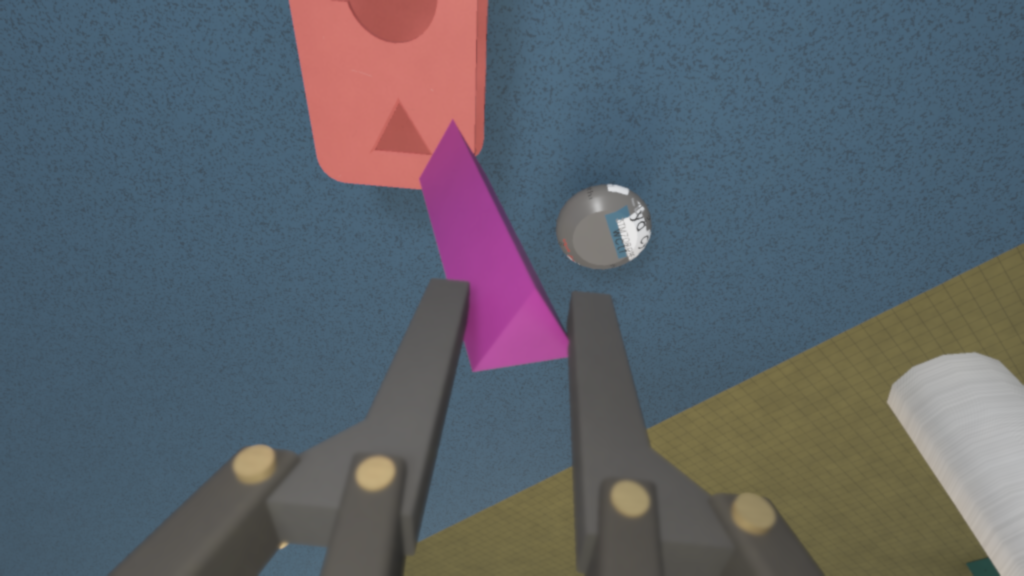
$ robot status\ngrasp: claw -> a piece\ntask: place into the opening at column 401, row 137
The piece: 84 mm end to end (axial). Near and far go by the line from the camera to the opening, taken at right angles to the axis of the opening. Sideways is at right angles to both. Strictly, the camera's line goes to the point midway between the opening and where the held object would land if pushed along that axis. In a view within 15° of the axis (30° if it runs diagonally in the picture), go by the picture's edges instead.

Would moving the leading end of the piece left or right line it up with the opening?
left

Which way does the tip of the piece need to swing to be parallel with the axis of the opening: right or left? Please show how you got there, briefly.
Tip at (453, 158)
50 mm back along its center line: (488, 243)
If it were straight, that would be at (419, 240)
The difference has a component of 61.7 px right
At about 4.15 px/mm, that's 61.7 / 4.15 = 14.9 mm
Its rear end leans asin(14.9 / 50) = 17° that way, so its tip points left
Answer: right

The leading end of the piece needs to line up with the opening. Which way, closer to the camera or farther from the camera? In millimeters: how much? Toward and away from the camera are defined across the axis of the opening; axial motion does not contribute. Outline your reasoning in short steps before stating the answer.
Tip at (453, 158), opening at (401, 137)
Gap along the axis ≈ 35.7 mm
Pushed straight in, it lands at (468, 120)
Its miss has a component of 50.1 px closer to the camera
Scale that way ≈ 2.47 px/mm
Offset = 50.1 / 2.47 = 20.3 mm
Answer: farther, 20.3 mm

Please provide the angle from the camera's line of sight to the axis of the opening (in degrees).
26 degrees

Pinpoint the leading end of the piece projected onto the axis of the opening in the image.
(374, 176)
